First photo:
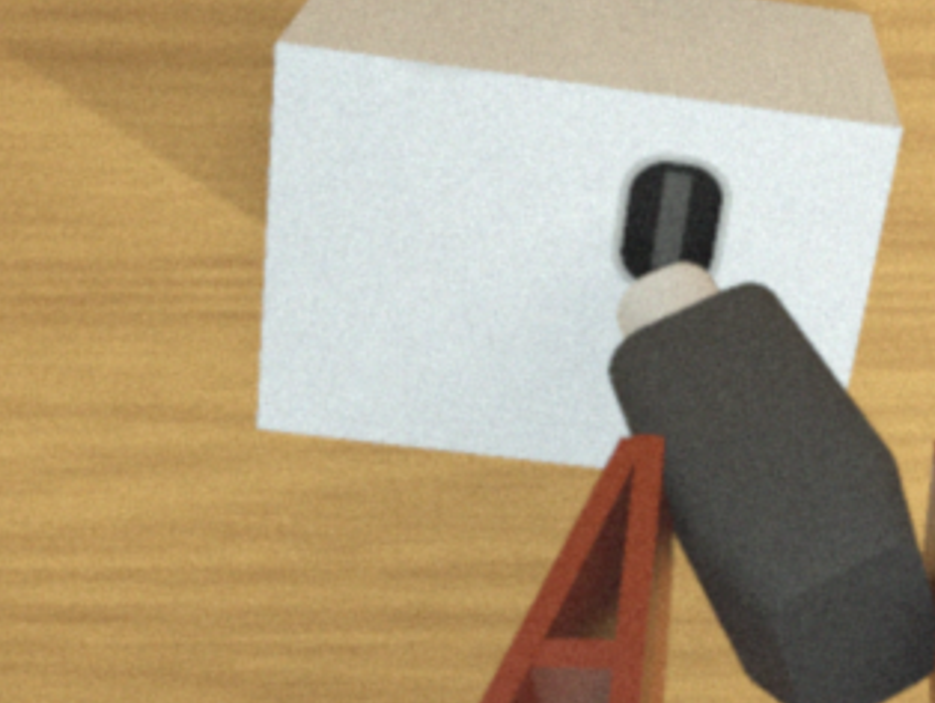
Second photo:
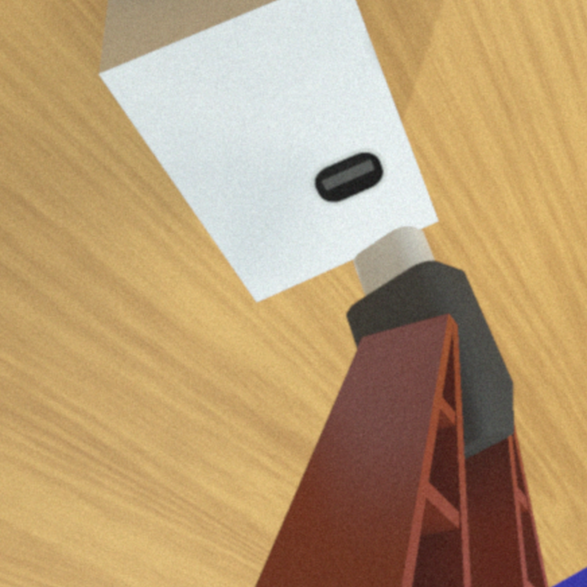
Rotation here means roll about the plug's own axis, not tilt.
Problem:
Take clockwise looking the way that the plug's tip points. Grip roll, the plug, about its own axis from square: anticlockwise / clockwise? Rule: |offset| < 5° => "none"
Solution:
anticlockwise

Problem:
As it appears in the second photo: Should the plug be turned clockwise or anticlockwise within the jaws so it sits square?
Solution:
clockwise

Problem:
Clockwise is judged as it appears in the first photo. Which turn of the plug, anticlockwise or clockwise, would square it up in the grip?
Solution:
clockwise

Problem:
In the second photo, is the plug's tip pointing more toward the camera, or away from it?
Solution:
away

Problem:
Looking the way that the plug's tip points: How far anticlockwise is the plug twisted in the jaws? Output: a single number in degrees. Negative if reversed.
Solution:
13
